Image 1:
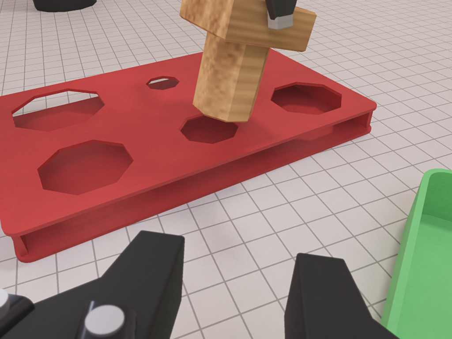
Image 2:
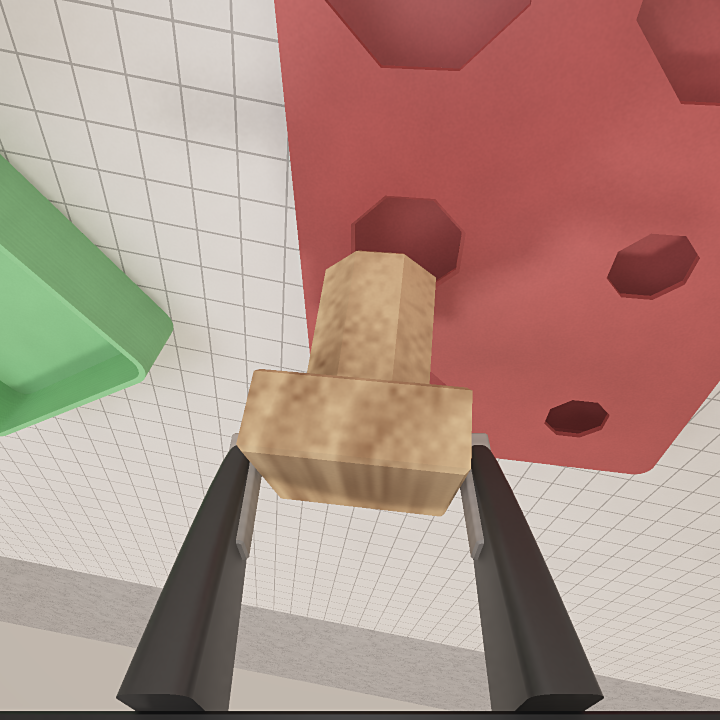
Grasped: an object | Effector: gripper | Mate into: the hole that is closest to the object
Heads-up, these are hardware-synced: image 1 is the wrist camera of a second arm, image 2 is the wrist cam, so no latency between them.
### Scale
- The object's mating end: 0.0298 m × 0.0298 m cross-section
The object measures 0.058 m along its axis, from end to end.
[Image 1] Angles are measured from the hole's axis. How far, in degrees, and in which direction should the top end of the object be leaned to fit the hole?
15° to the left
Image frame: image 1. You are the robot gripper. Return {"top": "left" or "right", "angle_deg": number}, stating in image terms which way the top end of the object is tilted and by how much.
{"top": "right", "angle_deg": 15}
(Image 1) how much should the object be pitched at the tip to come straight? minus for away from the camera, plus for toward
-9°
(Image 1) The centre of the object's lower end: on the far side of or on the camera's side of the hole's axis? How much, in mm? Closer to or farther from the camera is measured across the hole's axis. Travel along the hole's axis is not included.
3.1 mm to the camera's side
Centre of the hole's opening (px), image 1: x=209, y=126
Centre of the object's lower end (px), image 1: x=222, y=111
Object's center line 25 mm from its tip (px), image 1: x=233, y=64
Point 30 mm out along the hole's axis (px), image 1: x=207, y=75
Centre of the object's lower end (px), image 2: x=380, y=283
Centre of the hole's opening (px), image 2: x=406, y=249
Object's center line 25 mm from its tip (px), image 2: x=371, y=362
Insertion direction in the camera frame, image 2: [0.14, -0.71, 0.69]
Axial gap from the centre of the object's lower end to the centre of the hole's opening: 10.8 mm
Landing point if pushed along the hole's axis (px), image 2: x=384, y=261
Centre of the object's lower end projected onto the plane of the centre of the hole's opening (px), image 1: x=222, y=129
